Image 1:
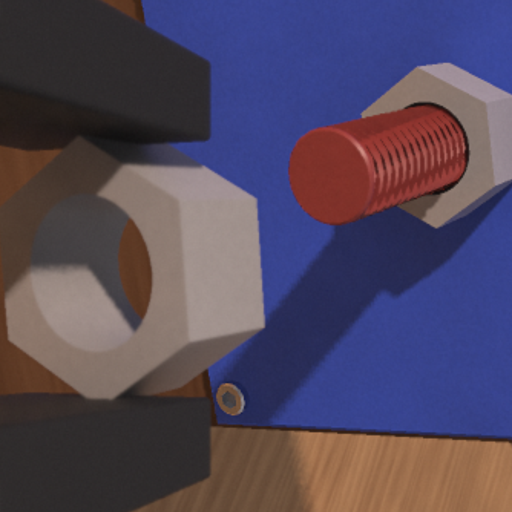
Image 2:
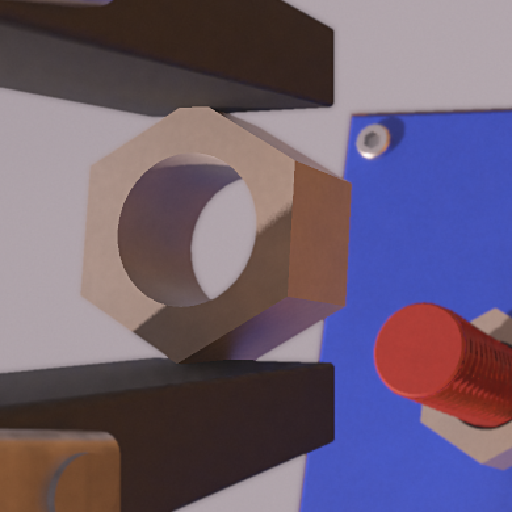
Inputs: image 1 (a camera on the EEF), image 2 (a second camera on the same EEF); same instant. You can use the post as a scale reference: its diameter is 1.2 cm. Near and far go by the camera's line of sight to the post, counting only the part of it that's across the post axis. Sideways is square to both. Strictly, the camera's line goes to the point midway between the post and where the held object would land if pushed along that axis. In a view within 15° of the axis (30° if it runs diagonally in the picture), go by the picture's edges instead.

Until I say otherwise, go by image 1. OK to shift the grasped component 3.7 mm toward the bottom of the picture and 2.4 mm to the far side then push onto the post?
No. That move goes the wrong way. Tilt the grasped component's back end 9 deg toward the bottom of the picture and 2 deg to the far side, pivoting on its leading end. Shift the grasped component 3.7 mm toward the top of the picture and 2.4 mm to the far side. Then push it straight on.

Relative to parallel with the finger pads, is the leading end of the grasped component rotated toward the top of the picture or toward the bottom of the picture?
Up
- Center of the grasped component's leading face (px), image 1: (174, 265)
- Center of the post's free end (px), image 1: (328, 177)
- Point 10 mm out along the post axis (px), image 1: (279, 191)
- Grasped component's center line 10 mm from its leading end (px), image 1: (91, 273)
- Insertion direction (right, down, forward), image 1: [0.38, -0.26, 0.88]
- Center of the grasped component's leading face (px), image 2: (254, 245)
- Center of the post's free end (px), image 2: (418, 348)
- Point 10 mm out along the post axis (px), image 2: (382, 330)
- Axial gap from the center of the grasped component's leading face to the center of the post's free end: 32.0 mm
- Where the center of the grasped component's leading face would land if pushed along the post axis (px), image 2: (396, 322)
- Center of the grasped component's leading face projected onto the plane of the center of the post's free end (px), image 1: (355, 202)
